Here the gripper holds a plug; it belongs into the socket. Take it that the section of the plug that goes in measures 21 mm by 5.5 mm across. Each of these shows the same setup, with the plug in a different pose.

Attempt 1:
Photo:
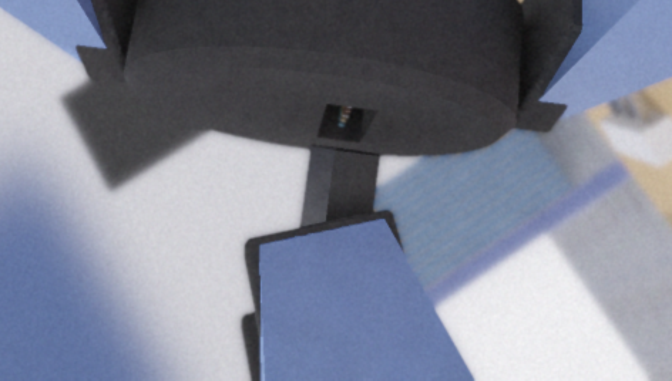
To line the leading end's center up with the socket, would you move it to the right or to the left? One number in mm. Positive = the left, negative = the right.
+0.1
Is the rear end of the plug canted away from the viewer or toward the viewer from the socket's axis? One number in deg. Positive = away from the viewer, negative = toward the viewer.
+11
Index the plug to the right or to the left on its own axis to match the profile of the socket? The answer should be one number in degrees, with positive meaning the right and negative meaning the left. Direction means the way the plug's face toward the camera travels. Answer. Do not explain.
-7
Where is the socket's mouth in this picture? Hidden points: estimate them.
(344, 125)
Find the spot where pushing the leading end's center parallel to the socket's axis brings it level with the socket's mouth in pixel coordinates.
(345, 122)

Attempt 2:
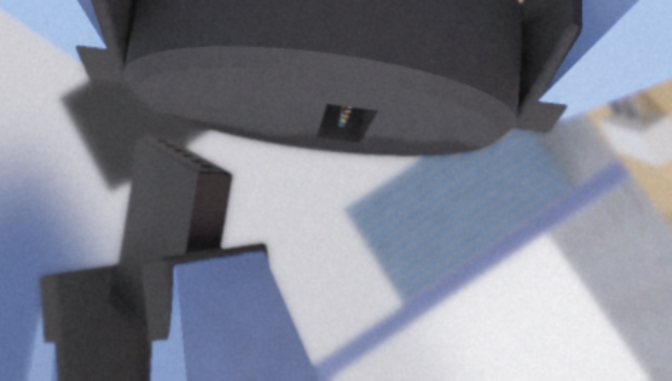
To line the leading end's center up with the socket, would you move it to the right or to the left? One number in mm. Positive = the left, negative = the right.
-21.1
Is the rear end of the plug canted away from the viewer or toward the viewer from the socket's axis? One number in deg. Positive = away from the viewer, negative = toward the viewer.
+21
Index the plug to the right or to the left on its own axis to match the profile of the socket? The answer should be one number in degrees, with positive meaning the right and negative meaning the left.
-33
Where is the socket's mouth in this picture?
(344, 125)
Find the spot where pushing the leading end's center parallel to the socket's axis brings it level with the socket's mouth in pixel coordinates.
(188, 128)

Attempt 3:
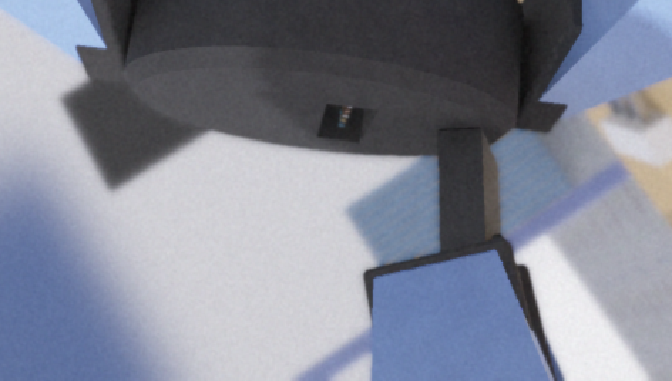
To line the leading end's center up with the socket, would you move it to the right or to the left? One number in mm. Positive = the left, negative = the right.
+16.6
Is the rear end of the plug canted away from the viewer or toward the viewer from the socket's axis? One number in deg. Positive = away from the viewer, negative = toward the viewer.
-2
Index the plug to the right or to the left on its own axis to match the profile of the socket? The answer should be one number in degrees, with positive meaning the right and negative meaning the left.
+20
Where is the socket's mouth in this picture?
(344, 125)
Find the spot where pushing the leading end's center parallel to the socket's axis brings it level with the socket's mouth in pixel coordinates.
(470, 142)

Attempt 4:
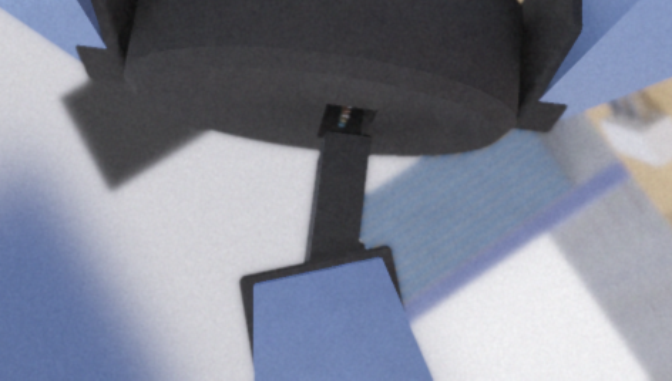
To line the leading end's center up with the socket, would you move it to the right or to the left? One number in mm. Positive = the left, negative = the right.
0.0
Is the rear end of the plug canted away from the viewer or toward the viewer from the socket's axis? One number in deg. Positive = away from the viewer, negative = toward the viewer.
0
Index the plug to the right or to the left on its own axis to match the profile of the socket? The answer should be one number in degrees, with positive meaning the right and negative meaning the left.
0
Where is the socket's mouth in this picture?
(344, 125)
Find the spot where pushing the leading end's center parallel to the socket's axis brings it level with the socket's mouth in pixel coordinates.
(344, 125)

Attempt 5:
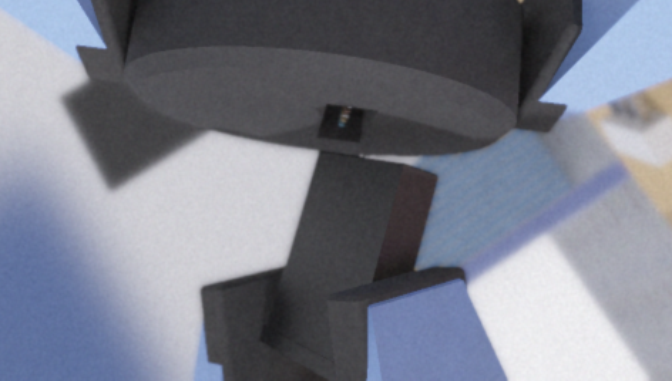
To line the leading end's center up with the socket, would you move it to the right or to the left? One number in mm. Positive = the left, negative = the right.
+4.5
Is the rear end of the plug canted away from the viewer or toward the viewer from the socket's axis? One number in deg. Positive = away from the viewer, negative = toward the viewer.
+5
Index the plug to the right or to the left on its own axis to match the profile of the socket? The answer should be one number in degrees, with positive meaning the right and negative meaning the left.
-28
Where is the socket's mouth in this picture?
(344, 125)
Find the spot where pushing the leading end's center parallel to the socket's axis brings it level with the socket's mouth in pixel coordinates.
(379, 129)

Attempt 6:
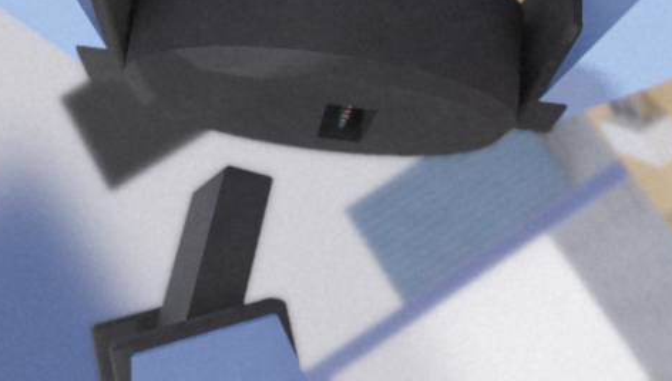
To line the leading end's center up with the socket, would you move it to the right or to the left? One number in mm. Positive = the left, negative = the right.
-13.0
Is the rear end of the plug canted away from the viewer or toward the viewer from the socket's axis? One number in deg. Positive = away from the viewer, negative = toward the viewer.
-4
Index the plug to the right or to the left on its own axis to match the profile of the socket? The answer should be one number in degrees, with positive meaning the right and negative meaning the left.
-14
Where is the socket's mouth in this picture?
(344, 125)
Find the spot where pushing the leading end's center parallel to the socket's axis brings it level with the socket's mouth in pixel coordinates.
(243, 99)

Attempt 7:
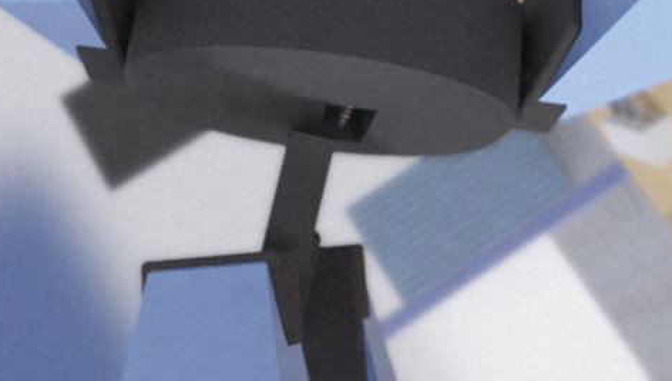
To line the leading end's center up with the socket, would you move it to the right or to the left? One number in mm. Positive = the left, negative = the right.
-4.1
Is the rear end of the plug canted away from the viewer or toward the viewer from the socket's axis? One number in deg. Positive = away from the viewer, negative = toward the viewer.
+10
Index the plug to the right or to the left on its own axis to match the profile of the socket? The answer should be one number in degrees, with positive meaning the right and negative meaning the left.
-1
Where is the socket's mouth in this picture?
(344, 125)
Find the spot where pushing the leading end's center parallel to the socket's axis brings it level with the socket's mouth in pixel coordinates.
(313, 115)

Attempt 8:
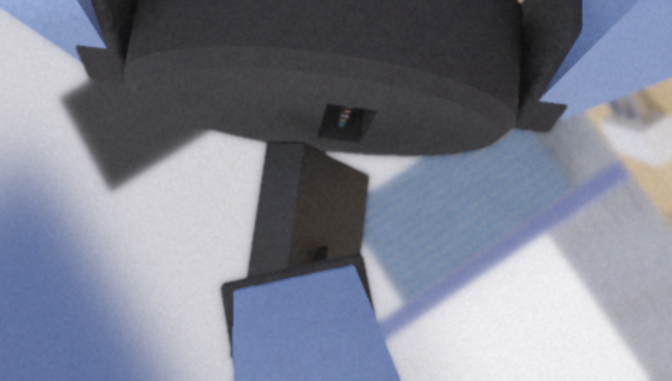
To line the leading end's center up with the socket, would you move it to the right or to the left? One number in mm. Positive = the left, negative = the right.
-2.5
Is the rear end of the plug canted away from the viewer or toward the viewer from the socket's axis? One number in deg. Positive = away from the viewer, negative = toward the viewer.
0
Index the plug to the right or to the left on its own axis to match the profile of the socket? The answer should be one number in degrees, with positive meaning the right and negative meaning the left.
+30
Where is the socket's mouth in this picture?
(344, 125)
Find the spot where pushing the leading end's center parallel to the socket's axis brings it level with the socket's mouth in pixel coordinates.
(325, 131)
